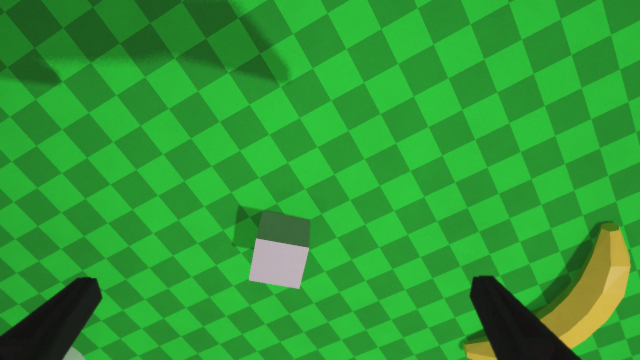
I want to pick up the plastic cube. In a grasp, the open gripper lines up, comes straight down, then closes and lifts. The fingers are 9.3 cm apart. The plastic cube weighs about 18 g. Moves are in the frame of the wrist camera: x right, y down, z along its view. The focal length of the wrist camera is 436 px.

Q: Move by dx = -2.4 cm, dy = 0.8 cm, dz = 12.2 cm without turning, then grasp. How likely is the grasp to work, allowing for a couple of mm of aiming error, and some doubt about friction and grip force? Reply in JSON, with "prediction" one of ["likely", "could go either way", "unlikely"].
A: {"prediction": "likely"}

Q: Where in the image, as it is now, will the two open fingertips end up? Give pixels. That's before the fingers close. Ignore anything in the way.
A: (171, 246) and (346, 245)

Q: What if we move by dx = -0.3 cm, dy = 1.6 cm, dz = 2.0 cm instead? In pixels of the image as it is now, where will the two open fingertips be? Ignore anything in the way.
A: (125, 323) and (437, 322)

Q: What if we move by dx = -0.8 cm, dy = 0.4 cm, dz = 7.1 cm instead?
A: (167, 254) and (392, 253)
